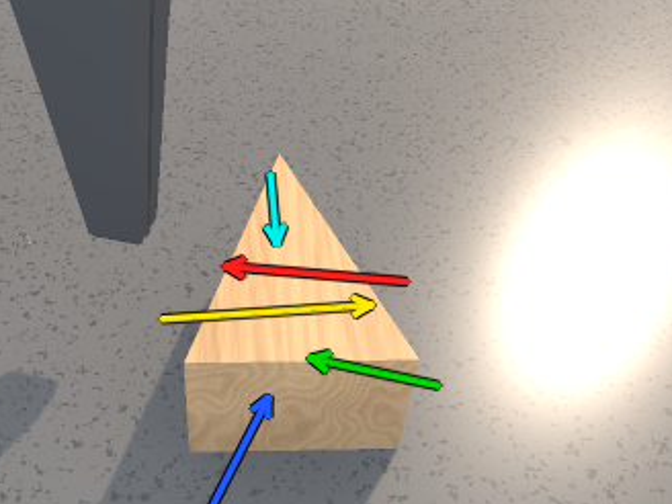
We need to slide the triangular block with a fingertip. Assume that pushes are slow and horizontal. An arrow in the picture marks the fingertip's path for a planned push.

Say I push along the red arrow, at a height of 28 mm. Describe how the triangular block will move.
It slides, and turns counterclockwise by about 45° (seen from above).
